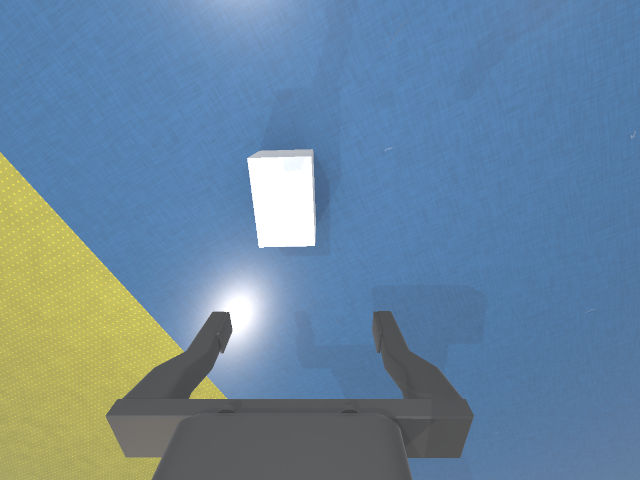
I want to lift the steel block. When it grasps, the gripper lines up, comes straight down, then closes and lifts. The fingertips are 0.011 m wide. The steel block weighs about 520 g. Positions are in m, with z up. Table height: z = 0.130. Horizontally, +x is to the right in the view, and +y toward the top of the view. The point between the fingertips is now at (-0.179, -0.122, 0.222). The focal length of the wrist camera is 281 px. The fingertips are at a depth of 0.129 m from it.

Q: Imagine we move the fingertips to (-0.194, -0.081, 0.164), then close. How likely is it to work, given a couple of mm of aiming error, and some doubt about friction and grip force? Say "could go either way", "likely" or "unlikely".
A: could go either way

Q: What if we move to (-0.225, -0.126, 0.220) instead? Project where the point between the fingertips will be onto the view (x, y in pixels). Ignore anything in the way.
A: (205, 325)

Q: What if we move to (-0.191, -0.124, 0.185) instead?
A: (286, 282)

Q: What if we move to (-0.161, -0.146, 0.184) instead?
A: (337, 311)

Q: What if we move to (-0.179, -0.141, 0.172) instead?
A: (307, 292)

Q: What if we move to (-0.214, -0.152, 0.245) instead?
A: (219, 413)

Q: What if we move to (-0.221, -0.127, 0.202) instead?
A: (227, 304)

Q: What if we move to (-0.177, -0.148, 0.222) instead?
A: (307, 362)

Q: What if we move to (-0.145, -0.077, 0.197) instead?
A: (376, 211)
